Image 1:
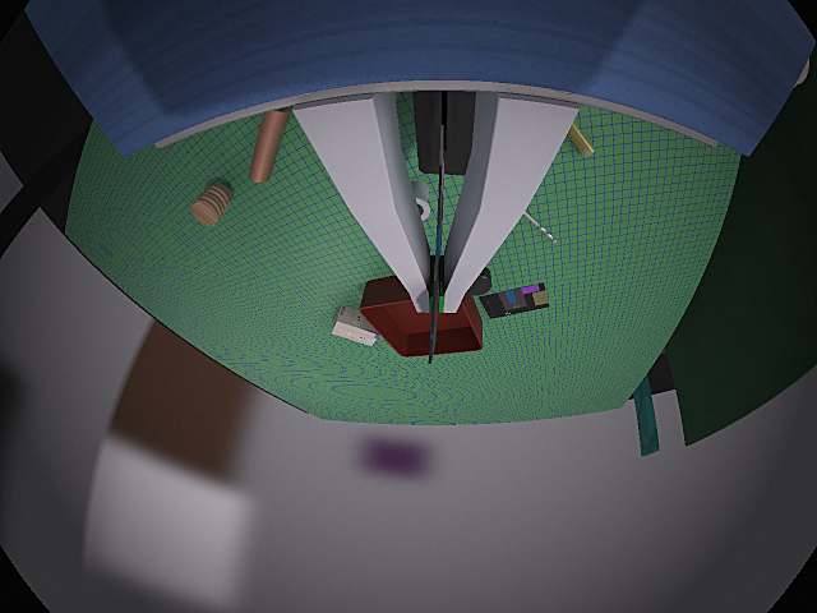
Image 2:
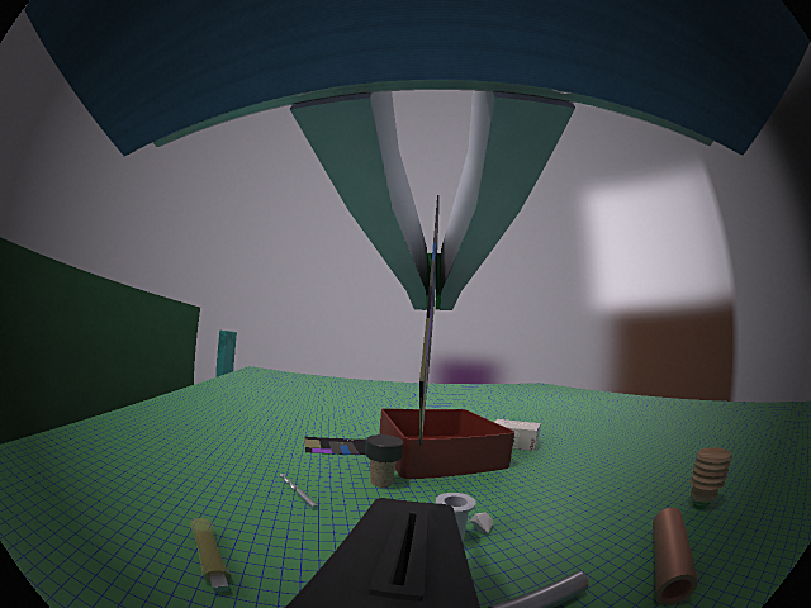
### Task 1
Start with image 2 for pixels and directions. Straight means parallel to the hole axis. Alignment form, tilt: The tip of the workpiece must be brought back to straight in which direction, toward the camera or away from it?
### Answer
The tip must be brought back 20° away from the camera.
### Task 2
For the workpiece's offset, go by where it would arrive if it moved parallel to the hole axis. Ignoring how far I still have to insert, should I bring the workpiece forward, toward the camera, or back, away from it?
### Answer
I should bring it forward.
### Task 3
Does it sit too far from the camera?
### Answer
Yes.
